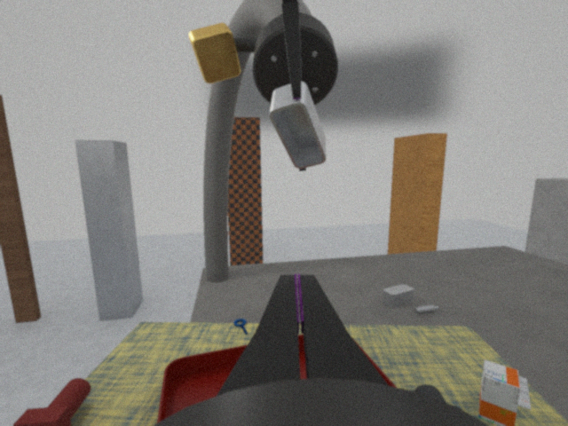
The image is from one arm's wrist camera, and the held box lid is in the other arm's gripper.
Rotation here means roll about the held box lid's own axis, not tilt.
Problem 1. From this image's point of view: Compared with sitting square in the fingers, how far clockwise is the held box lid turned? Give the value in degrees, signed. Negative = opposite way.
-16.5

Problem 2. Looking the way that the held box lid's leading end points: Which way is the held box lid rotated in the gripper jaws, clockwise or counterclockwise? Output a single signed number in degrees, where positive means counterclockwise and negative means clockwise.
-16.5

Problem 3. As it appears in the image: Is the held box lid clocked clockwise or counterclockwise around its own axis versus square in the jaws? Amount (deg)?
Counterclockwise, 16.5°
